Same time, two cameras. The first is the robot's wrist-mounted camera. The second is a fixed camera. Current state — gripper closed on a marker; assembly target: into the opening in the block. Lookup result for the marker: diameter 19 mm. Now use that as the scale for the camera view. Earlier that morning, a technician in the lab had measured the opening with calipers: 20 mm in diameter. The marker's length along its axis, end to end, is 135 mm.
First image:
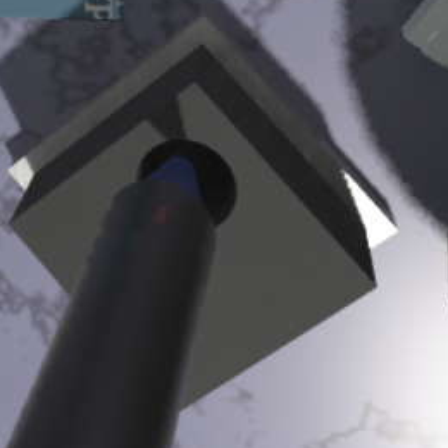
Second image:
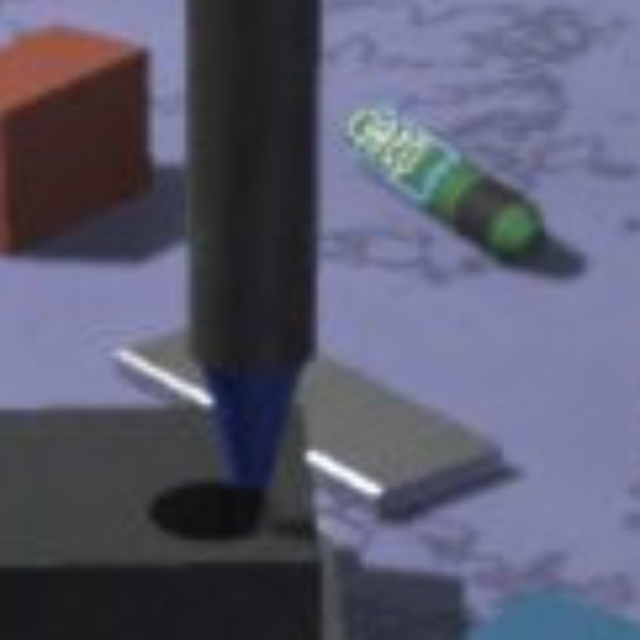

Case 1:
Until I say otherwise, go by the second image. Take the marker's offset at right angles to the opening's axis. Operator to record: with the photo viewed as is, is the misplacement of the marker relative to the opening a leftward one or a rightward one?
Rightward
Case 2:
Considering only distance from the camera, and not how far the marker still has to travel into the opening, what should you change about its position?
Move it farther from the camera
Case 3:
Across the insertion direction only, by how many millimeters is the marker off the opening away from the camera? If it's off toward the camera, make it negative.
-4.5 mm
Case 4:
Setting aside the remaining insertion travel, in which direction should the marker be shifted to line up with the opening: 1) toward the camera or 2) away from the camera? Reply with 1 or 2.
2
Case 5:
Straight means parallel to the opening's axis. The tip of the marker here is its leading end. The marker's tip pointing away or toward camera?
toward
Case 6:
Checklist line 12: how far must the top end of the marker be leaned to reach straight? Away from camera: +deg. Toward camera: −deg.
-5°
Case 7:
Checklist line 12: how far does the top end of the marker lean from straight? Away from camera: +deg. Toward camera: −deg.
5°
